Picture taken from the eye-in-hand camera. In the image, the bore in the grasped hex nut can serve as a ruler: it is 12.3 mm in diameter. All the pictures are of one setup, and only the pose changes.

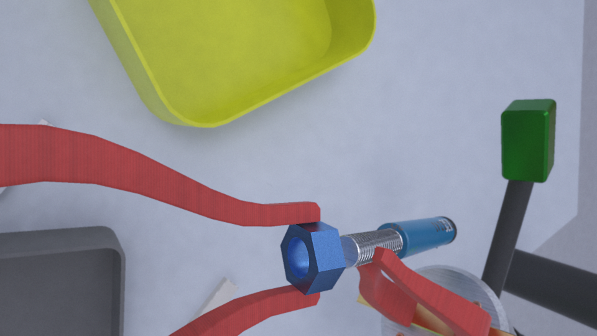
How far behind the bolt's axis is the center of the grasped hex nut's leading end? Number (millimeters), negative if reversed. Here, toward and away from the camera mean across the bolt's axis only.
-1.5
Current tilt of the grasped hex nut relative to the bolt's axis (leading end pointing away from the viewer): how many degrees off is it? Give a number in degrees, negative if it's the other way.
-20
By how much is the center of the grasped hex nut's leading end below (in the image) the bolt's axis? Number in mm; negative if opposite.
-1.0
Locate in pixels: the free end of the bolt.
[344, 252]
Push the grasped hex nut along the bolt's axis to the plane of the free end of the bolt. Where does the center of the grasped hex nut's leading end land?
[347, 248]
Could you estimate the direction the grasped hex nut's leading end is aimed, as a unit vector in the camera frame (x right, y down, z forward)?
[0.85, 0.00, 0.53]

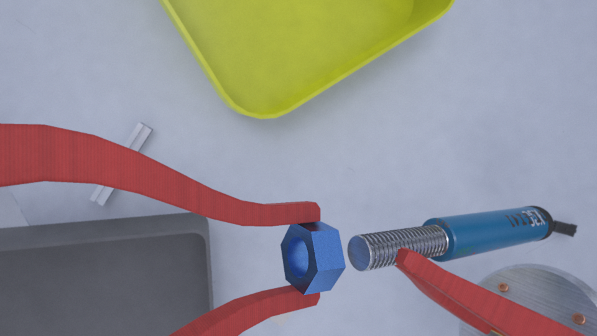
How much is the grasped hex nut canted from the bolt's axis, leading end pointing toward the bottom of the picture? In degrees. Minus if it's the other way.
2
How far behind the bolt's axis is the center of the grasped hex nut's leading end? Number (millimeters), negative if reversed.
5.0
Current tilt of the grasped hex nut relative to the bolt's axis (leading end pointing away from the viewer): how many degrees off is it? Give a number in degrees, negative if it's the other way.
0
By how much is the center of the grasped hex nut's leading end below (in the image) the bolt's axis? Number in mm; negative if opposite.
-1.5
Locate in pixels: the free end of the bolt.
[358, 253]
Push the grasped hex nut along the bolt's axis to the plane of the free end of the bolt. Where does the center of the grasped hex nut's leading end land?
[347, 250]
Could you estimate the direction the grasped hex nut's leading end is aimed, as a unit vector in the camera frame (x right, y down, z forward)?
[0.85, 0.04, 0.52]
